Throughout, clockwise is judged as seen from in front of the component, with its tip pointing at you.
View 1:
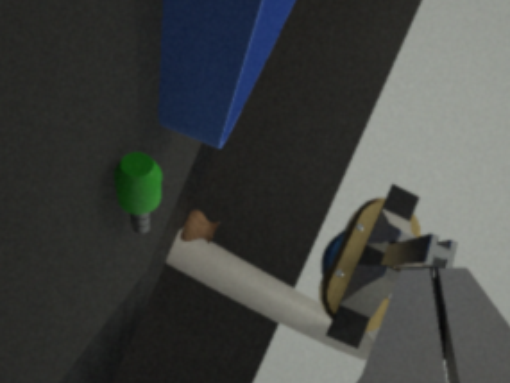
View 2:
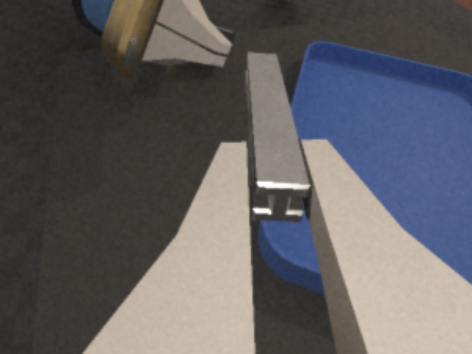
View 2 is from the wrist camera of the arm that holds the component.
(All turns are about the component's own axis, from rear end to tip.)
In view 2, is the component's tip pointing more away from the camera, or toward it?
away
